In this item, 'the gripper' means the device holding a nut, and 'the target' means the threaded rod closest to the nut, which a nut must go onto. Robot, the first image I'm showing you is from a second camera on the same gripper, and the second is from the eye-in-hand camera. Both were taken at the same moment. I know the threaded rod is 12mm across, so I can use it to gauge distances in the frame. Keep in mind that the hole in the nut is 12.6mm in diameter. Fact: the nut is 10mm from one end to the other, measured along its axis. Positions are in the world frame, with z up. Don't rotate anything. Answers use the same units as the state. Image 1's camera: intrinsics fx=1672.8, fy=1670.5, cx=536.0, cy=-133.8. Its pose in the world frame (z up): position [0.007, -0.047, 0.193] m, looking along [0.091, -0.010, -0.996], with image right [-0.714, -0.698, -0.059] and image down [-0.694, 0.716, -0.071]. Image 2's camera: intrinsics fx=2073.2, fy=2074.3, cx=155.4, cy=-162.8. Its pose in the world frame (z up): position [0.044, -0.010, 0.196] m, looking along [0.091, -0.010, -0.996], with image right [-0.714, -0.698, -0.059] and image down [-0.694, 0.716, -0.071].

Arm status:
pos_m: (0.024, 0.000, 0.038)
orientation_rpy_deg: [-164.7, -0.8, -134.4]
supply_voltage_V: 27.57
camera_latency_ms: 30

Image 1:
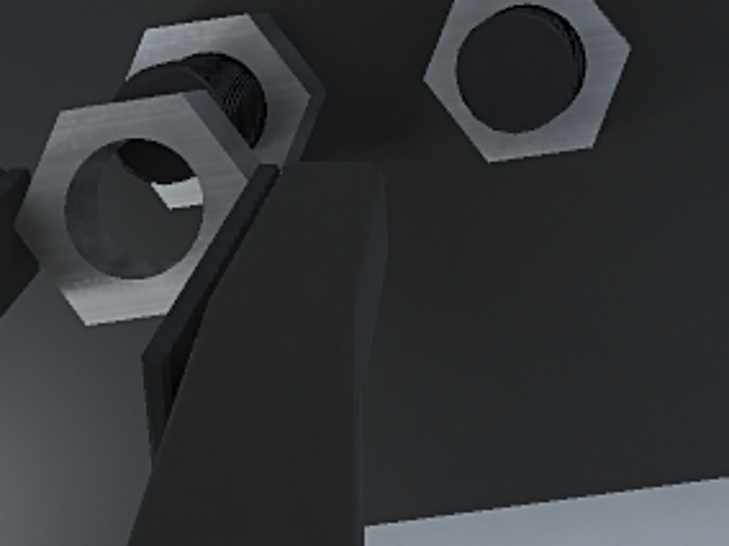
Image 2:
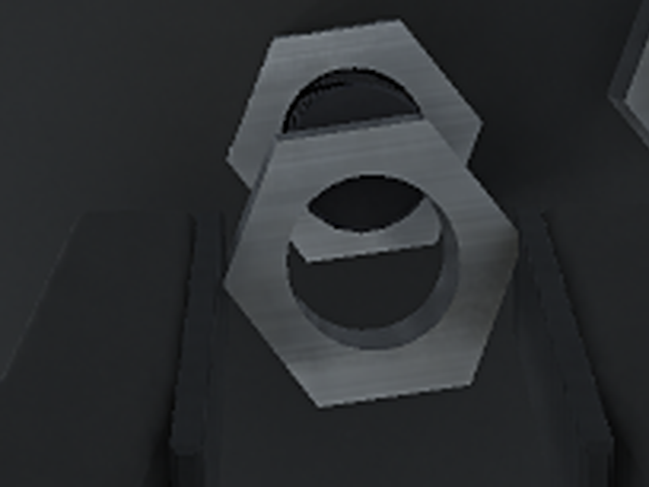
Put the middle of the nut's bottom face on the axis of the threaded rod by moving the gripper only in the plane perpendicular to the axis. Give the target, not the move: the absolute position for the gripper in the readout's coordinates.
(0.029, -0.005, 0.038)
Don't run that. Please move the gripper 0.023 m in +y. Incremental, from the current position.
(0.000, 0.023, 0.000)
